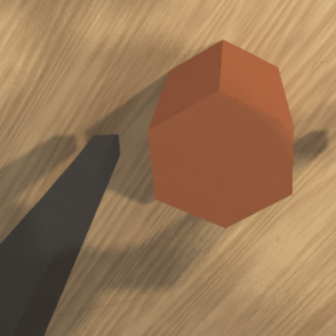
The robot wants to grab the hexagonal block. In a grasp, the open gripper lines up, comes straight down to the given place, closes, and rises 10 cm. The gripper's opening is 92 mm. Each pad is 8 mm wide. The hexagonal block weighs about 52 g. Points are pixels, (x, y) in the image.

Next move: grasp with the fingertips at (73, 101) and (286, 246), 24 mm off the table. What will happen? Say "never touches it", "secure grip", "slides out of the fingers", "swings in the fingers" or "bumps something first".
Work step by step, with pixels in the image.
Way in: clear.
The fingers overlap it by 16 mm from their tips.
They meet a corner or a slope.
That's too steep for friction to hold.
Answer: slides out of the fingers
